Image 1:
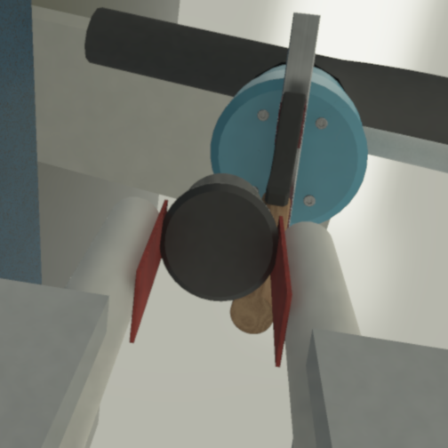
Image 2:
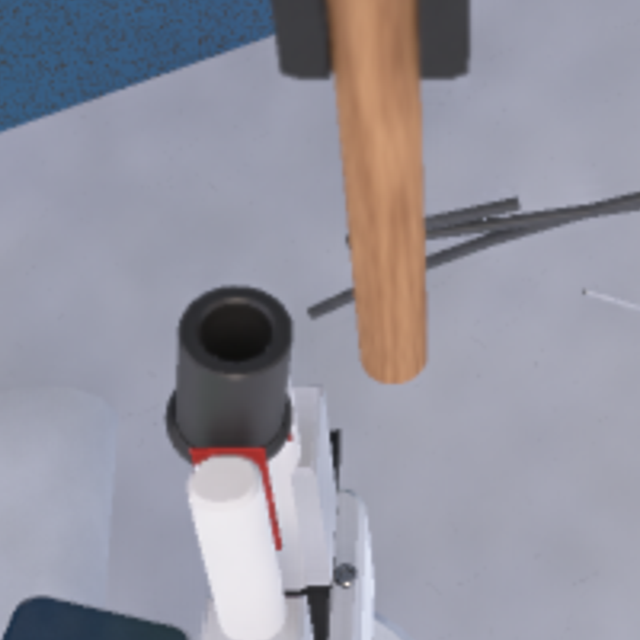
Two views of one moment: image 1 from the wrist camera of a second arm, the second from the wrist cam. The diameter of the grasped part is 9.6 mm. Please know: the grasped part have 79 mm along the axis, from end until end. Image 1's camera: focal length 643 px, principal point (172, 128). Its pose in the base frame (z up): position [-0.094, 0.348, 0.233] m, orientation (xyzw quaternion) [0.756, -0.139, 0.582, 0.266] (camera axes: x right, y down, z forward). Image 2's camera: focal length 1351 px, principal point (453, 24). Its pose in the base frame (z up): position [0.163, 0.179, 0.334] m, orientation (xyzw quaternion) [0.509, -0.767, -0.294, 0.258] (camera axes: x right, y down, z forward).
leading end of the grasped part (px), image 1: (251, 314)
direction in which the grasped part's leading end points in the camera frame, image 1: [-0.22, 0.20, -0.95]

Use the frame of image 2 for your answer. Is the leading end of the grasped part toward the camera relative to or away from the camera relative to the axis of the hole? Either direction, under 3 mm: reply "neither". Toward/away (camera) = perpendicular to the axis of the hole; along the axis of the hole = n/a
toward

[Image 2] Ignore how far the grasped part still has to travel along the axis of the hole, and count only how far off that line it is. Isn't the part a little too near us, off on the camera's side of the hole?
Yes
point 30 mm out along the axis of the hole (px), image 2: (246, 191)
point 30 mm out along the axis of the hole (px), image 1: (225, 190)
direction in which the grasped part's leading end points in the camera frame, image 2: [0.00, 0.70, 0.71]
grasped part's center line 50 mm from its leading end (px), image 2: (380, 123)
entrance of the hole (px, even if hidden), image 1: (222, 214)

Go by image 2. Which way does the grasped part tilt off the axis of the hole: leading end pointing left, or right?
right

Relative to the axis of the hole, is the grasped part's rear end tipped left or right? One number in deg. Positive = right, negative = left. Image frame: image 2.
-8.3
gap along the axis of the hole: 0.9 cm
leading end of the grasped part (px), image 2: (393, 354)
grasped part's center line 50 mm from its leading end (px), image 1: (269, 232)
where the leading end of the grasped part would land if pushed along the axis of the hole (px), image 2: (386, 393)
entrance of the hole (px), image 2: (236, 328)

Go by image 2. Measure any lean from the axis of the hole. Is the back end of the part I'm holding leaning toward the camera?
Yes.

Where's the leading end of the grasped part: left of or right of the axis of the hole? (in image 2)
right
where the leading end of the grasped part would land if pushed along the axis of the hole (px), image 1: (252, 330)
